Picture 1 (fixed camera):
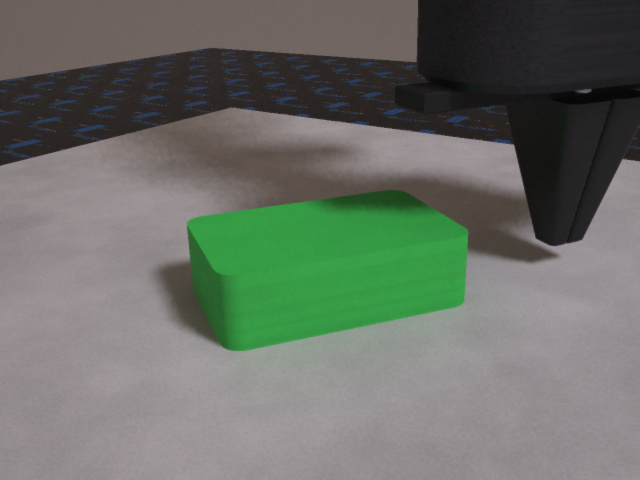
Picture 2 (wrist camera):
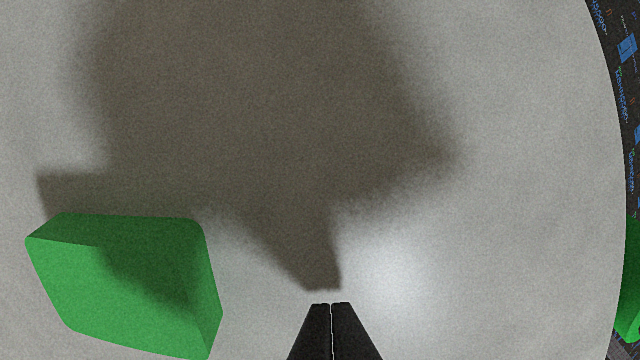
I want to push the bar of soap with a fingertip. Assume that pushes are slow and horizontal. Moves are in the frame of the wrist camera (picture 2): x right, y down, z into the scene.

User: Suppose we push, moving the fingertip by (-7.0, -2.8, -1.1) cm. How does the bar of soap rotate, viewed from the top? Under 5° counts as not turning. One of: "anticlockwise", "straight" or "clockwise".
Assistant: anticlockwise

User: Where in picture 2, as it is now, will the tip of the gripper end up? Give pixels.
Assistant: (138, 235)
